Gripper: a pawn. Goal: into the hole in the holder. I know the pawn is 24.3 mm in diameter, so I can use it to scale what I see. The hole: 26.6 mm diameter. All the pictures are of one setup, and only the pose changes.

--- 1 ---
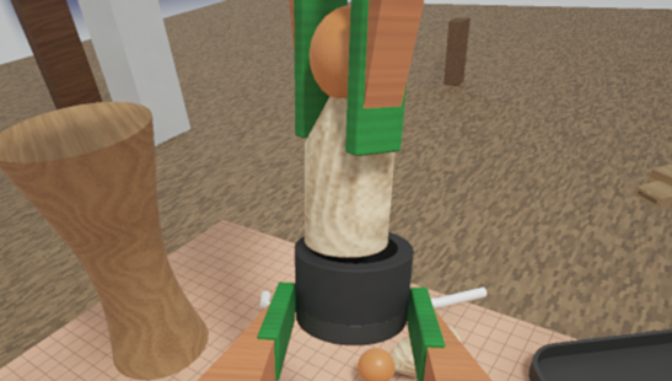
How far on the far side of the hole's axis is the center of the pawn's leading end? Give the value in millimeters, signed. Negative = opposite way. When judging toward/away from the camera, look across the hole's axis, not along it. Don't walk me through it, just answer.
-1.2
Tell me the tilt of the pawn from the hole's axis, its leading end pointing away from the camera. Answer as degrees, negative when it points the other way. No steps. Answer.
0
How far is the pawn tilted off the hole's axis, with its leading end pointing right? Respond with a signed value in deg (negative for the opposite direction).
-1
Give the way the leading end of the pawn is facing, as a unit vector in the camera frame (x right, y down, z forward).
[-0.01, 0.89, 0.46]

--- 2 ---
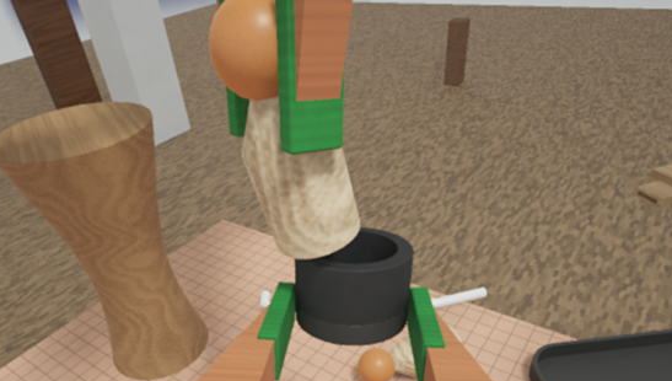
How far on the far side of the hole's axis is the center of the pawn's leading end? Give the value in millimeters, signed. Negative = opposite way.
-7.1
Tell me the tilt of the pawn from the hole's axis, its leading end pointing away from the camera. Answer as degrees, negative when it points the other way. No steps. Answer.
12
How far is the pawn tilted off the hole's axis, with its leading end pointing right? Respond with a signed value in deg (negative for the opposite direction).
15
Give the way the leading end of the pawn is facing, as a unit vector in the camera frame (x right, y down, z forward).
[0.27, 0.75, 0.61]

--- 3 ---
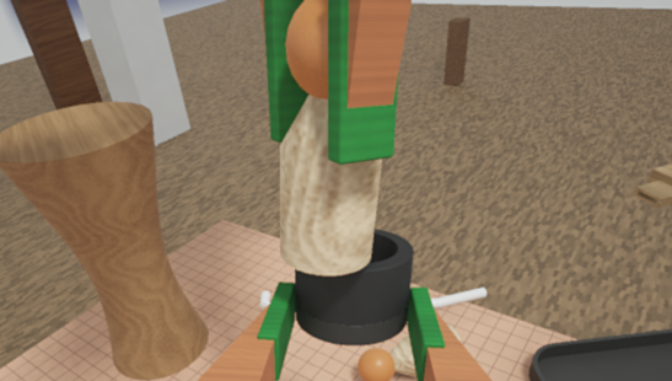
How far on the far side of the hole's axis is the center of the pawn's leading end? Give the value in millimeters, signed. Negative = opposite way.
-15.6
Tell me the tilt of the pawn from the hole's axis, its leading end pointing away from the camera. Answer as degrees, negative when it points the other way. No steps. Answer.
5
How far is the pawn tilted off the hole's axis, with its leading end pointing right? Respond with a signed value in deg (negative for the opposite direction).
-3
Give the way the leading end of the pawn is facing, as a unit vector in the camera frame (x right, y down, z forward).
[-0.04, 0.84, 0.54]

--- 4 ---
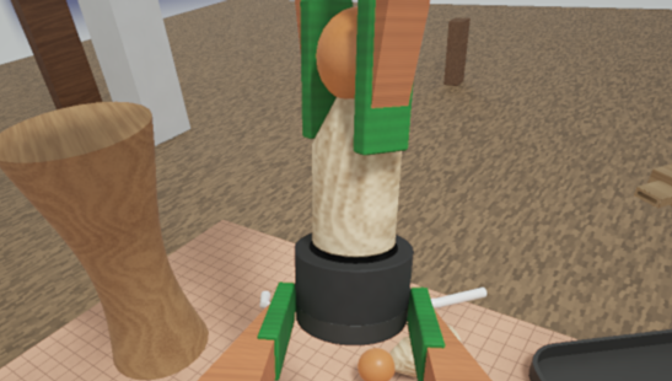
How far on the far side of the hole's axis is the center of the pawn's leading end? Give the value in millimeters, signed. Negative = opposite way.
0.0
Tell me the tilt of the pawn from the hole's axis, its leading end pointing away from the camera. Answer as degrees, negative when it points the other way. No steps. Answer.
0
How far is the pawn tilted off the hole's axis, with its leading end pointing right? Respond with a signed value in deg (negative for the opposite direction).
0
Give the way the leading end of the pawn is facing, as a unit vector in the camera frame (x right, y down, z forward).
[0.01, 0.89, 0.46]
